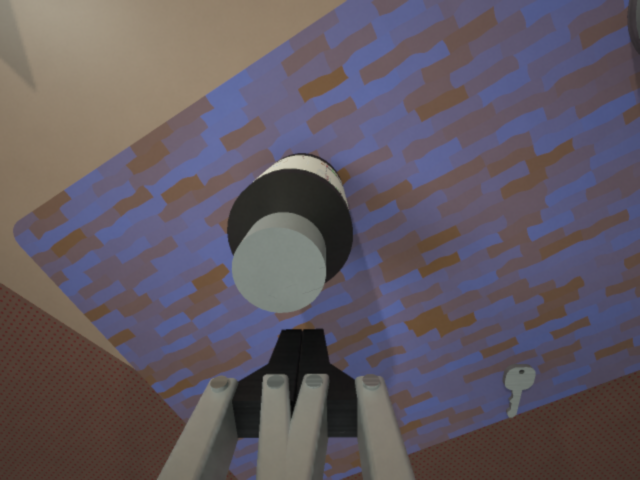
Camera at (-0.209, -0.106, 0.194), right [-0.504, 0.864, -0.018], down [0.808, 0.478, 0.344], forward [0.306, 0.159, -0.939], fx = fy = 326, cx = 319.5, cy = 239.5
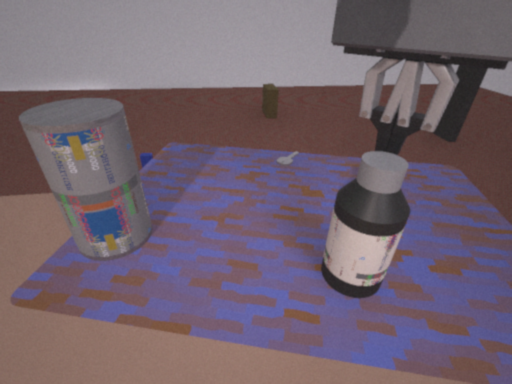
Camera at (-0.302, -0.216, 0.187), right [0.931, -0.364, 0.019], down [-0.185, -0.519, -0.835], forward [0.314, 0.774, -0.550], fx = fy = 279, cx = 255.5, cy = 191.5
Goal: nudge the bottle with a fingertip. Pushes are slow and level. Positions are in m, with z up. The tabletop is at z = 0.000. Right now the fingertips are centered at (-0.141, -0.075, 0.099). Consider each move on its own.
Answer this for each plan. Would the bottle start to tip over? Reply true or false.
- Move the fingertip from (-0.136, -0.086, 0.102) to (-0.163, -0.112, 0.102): true
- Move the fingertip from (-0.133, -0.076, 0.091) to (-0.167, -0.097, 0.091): true
